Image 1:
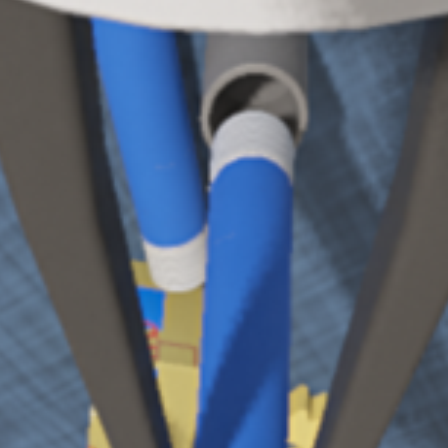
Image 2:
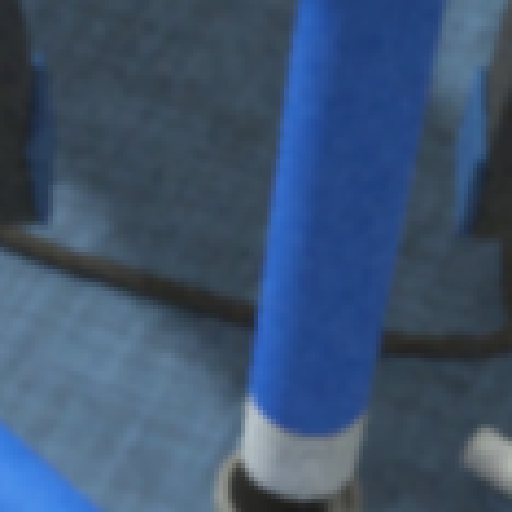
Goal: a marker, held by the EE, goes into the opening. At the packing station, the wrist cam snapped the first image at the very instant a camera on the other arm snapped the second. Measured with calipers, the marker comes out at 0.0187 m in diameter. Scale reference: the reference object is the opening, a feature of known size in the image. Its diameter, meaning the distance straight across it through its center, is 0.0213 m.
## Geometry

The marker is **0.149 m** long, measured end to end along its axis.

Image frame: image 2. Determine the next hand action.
It's lined up and straight, so slide it straight in.
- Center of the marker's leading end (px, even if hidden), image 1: (252, 149)
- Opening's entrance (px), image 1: (254, 120)
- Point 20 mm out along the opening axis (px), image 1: (251, 181)
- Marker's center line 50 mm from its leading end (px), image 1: (246, 311)
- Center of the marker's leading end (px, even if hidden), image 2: (298, 459)
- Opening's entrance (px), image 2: (289, 490)
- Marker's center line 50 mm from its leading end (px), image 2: (337, 217)
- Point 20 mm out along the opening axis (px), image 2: (303, 406)
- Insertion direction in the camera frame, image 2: [-0.05, 0.60, 0.80]
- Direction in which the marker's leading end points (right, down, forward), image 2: [-0.05, 0.61, 0.79]
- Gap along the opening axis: 9 mm
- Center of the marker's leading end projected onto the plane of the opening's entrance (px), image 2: (292, 494)
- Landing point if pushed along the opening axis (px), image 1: (253, 124)
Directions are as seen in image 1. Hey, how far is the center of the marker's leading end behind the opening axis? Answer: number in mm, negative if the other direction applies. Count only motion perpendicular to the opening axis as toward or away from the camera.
1
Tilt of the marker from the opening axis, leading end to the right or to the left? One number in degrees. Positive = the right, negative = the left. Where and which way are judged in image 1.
0
